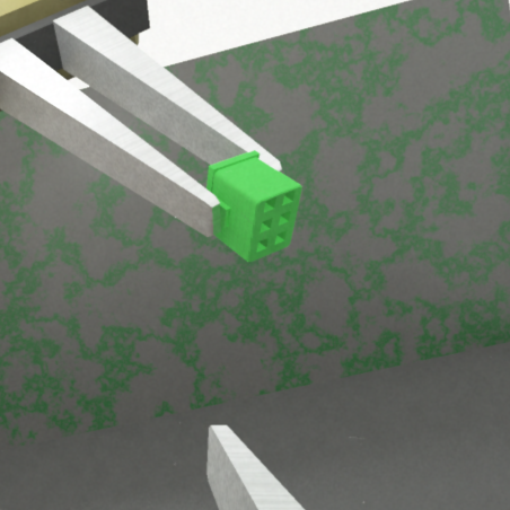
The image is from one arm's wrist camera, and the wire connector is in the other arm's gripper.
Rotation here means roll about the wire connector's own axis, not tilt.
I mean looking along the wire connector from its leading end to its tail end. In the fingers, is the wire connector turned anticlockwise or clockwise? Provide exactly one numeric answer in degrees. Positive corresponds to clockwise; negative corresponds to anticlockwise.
10
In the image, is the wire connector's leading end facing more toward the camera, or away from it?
toward
